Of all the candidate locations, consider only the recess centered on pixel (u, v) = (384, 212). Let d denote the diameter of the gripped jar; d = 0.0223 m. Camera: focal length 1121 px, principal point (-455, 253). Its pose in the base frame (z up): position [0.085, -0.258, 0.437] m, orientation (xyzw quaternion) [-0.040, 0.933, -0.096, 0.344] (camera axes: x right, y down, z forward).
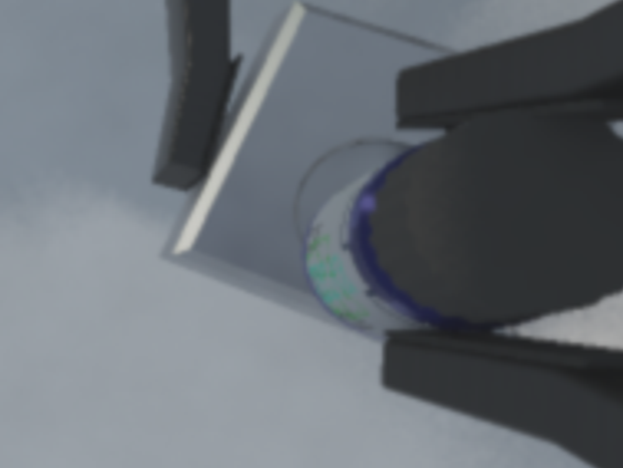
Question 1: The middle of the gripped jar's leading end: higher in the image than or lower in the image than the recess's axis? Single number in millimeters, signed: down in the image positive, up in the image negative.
7.5

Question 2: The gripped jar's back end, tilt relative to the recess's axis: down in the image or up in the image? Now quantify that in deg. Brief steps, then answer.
Leading end at (396, 259)
30 mm back along its center line: (489, 225)
If it were straight, that would be at (507, 247)
The difference has a component of 25.0 px up in the image
At about 9.33 px/mm, that's 25.0 / 9.33 = 2.7 mm
Its back end leans asin(2.7 / 30) = 5° that way, so its leading end points down in the image
So: up, 5°

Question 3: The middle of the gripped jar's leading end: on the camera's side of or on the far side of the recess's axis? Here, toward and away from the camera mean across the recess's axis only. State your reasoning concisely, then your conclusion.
Leading end at (396, 259), recess at (384, 212)
Gap along the axis ≈ 60.7 mm
Pushed straight in, it lands at (264, 274)
Its miss has a component of 131.6 px towards the camera
Scale that way ≈ 6.37 px/mm
Offset = 131.6 / 6.37 = 20.7 mm
So: camera's side

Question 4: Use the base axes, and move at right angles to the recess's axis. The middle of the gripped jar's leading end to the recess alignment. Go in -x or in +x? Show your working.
Move down in the image ≈ -7.5 mm, along [-0.20, 0.95, -0.23]
Move away from the camera ≈ 20.7 mm, along [-0.90, -0.27, -0.33]
x: -7.5 × -0.2 + 20.7 × -0.9 = -17.1 mm
So: -x

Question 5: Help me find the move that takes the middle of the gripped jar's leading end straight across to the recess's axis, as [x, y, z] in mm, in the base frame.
[-17.2, -12.7, -5.1]

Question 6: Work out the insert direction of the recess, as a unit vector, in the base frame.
[0.37, -0.14, -0.92]

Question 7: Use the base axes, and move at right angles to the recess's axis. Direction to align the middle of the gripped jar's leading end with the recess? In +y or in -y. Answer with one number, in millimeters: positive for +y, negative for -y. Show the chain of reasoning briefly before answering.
Move down in the image ≈ -7.5 mm, along [-0.20, 0.95, -0.23]
Move away from the camera ≈ 20.7 mm, along [-0.90, -0.27, -0.33]
y: -7.5 × 0.95 + 20.7 × -0.27 = -12.7 mm
So: -12.7

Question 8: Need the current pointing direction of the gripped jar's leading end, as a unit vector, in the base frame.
[0.32, -0.06, -0.94]

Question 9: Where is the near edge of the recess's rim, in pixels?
(301, 226)

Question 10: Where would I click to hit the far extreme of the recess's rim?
(470, 197)

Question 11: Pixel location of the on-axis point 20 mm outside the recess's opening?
(432, 201)

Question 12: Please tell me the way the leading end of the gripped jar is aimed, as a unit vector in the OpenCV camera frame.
[0.36, 0.13, 0.92]
